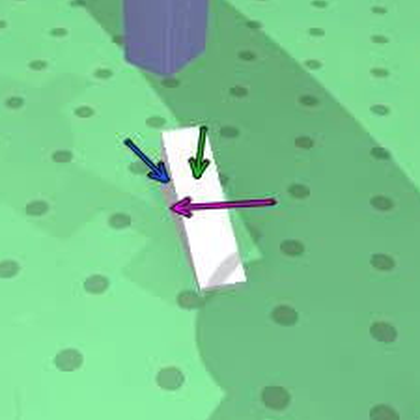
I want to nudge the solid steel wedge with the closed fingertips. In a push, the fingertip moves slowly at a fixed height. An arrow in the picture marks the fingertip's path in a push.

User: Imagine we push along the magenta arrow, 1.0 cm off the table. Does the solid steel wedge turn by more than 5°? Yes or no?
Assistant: Yes
